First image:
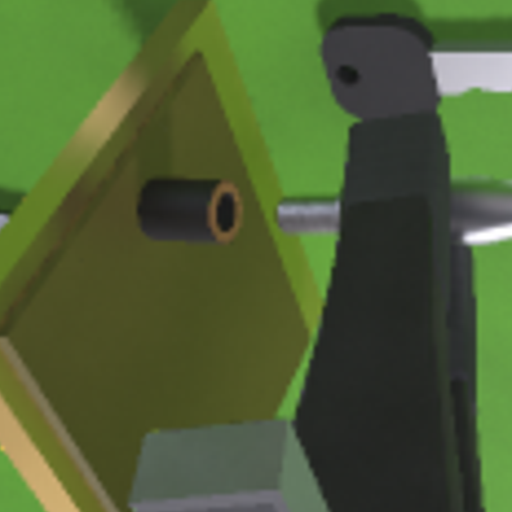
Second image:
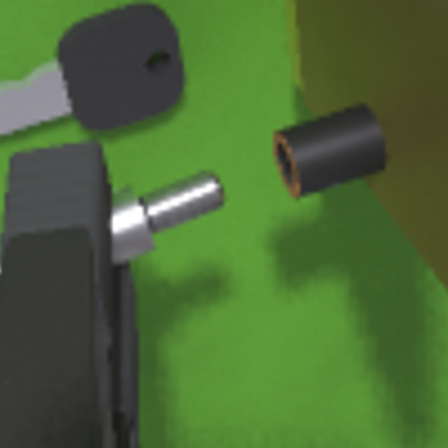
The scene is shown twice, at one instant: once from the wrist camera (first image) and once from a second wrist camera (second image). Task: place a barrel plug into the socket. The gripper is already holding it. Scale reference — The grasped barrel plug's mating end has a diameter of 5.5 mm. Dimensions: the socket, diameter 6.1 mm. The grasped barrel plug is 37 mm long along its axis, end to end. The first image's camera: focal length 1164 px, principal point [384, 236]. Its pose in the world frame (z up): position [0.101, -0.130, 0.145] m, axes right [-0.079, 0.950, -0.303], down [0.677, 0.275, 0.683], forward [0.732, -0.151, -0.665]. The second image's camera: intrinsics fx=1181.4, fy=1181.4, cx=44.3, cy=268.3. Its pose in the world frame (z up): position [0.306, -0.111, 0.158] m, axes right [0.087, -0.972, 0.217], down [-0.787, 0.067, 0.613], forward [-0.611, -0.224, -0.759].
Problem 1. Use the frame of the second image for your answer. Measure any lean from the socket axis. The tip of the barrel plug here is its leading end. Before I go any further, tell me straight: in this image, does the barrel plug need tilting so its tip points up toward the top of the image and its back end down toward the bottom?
No
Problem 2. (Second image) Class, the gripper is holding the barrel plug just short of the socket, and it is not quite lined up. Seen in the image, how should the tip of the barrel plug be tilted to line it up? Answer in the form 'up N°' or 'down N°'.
down 4°
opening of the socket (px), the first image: [226, 212]
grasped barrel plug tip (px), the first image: [282, 215]
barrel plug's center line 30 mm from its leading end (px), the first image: [480, 210]
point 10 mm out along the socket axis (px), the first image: [287, 215]
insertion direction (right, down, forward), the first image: [-0.93, -0.05, 0.37]
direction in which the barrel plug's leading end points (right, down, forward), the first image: [-0.90, 0.01, 0.43]
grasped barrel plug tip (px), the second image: [220, 186]
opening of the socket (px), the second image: [285, 165]
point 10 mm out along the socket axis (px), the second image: [214, 187]
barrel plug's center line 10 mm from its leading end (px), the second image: [149, 214]
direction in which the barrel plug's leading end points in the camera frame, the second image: [0.93, -0.37, -0.03]
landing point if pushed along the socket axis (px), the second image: [286, 165]
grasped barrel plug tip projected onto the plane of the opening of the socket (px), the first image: [225, 212]
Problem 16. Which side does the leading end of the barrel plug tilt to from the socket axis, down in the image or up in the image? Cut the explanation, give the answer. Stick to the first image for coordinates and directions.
down
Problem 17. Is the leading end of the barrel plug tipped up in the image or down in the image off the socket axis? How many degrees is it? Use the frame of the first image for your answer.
down, 4°
